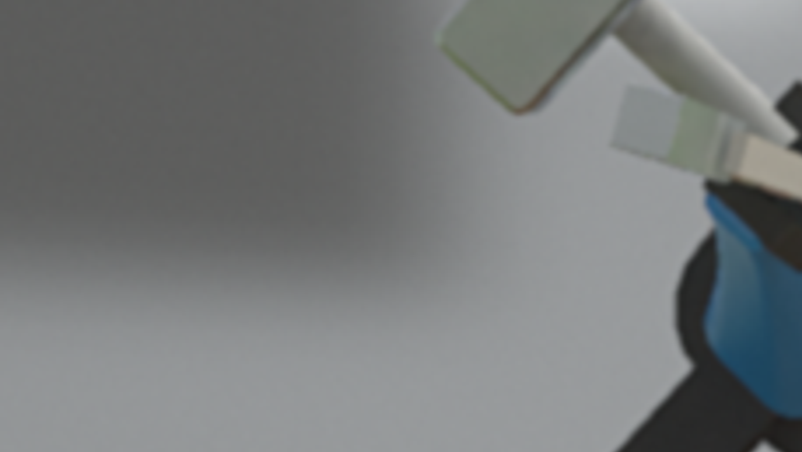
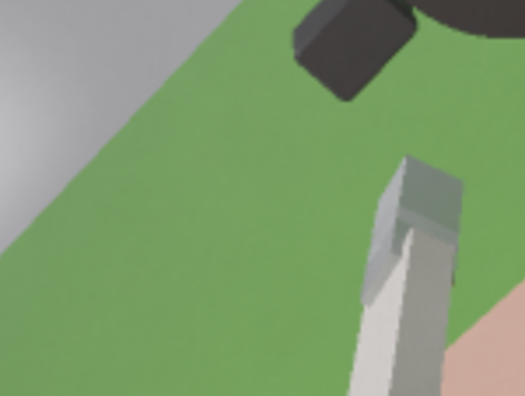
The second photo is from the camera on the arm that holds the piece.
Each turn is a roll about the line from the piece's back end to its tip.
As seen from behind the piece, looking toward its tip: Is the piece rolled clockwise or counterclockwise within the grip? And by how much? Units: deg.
clockwise, 25.8°
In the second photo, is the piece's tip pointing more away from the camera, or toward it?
away
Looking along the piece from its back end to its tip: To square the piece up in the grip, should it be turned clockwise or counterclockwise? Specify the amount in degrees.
counterclockwise, 25.8°
